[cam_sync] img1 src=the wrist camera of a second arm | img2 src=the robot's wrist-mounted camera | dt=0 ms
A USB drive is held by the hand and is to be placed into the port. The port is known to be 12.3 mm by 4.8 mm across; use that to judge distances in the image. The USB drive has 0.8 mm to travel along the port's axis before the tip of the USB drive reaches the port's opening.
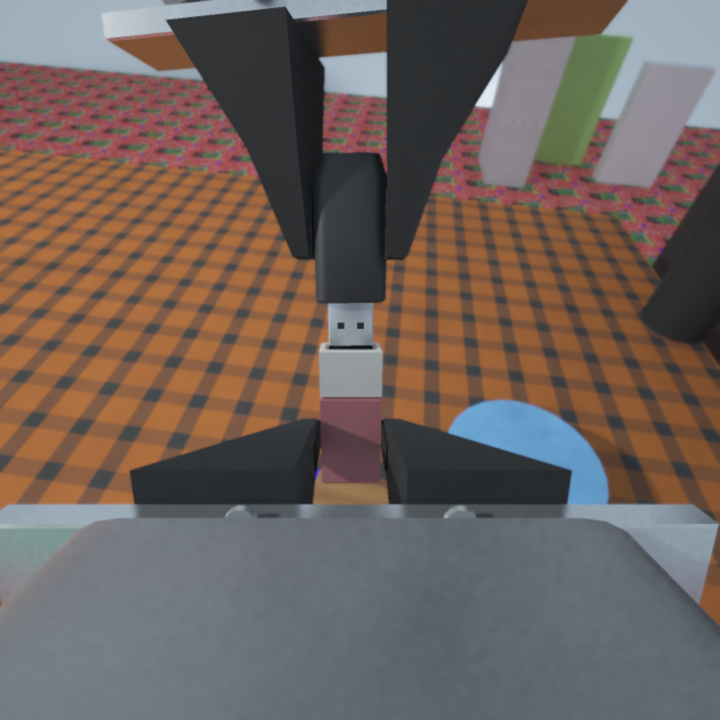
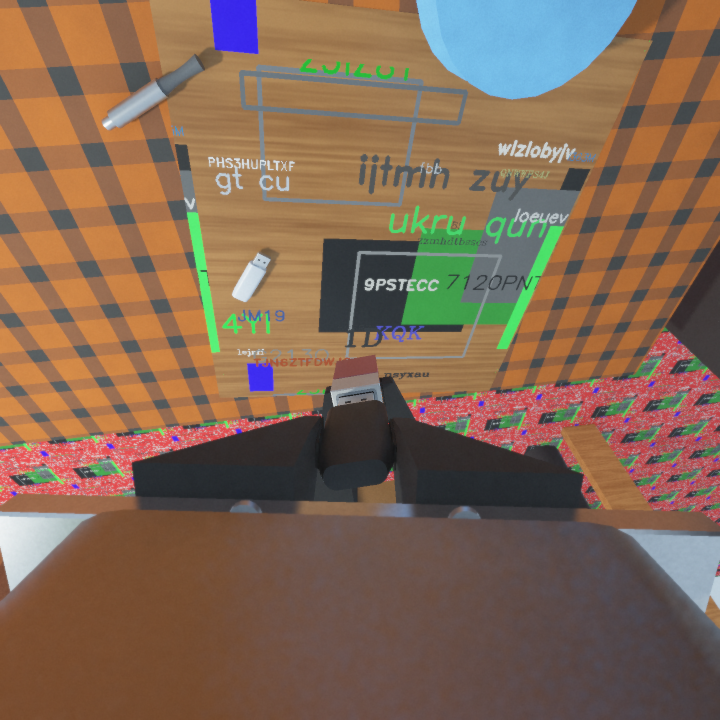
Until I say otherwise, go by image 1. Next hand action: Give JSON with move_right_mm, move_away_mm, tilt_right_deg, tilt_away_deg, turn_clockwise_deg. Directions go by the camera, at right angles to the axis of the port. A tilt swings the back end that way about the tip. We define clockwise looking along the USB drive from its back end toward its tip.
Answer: {"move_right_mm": 0.0, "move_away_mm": 0.0, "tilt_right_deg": 0, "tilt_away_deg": 0, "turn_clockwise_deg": 0}
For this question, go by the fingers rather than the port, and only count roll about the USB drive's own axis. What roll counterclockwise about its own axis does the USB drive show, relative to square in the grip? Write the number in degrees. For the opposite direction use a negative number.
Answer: 11
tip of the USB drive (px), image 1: (350, 344)
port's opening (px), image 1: (350, 346)
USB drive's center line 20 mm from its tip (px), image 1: (350, 271)
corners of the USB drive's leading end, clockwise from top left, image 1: (329, 342), (372, 342), (372, 346), (328, 346)
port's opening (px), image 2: (357, 400)
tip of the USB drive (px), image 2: (357, 401)
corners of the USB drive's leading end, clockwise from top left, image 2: (338, 397), (373, 392), (375, 404), (341, 409)
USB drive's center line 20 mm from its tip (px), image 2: (356, 424)
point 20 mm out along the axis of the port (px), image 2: (356, 423)
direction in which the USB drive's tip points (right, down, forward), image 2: [0.02, -0.25, 0.97]
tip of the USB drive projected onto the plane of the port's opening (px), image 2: (357, 400)
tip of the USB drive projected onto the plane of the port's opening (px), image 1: (350, 346)
